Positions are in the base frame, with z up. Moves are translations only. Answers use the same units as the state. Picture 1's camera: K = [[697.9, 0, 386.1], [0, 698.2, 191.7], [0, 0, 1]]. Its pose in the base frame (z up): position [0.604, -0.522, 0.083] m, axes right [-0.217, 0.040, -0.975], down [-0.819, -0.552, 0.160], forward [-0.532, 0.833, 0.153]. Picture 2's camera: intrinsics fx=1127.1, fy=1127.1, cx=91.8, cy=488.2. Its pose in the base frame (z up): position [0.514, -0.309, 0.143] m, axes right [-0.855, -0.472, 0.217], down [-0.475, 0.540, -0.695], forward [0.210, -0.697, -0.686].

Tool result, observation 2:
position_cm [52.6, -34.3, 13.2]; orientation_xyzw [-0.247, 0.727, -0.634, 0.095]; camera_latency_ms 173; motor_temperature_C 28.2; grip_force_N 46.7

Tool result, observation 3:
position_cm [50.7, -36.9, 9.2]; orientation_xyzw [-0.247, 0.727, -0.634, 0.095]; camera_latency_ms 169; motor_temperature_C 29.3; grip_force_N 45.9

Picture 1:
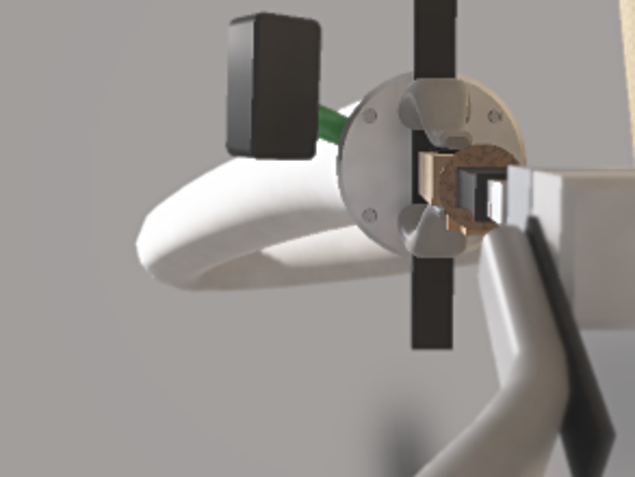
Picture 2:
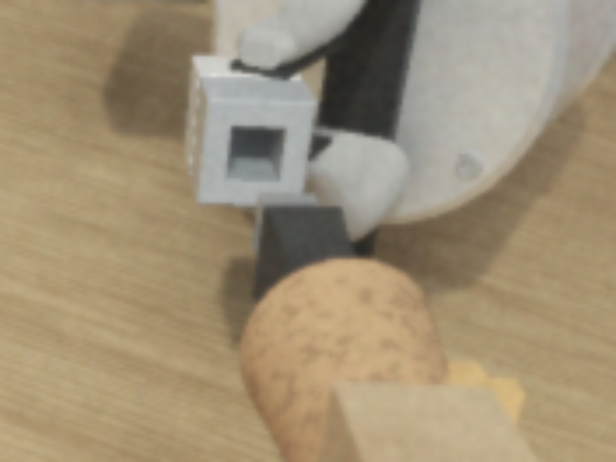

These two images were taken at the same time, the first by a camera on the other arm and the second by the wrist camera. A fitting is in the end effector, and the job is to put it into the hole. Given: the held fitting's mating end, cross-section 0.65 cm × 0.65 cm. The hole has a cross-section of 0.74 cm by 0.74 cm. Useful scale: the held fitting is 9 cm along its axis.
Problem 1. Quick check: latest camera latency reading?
169 ms
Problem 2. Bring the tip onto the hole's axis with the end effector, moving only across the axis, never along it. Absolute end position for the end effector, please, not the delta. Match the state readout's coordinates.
[50.7, -36.9, 9.2]
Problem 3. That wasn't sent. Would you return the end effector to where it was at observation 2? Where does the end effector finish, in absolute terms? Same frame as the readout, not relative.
[52.6, -34.3, 13.2]
